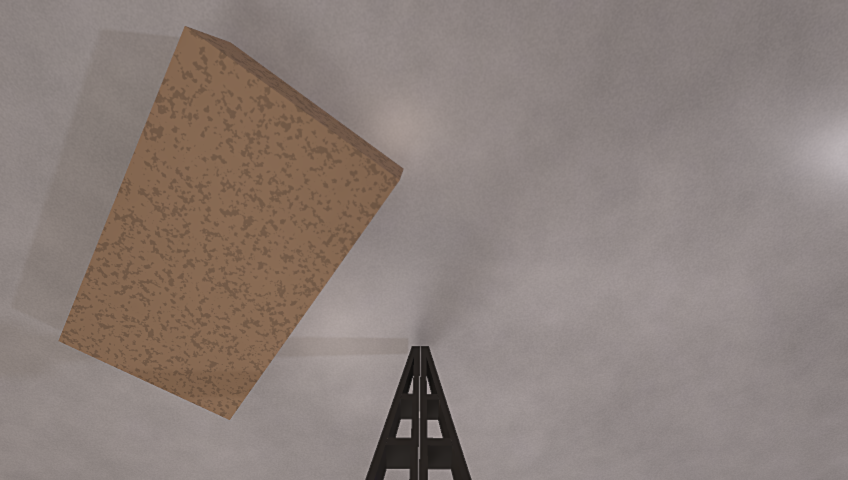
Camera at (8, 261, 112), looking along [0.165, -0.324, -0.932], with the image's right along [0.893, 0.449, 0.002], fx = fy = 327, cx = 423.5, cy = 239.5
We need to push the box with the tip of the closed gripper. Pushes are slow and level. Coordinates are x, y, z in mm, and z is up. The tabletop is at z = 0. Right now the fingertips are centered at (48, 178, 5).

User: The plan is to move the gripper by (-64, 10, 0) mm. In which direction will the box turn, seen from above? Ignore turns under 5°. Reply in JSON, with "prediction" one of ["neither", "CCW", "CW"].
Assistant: {"prediction": "neither"}

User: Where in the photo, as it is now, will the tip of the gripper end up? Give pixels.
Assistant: (276, 271)

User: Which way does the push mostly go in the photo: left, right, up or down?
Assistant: left

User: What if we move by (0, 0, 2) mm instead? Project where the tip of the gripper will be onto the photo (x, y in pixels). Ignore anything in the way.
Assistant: (420, 356)

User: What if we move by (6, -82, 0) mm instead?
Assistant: (356, 477)

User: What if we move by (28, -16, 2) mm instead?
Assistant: (461, 408)

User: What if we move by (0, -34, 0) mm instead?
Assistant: (385, 409)
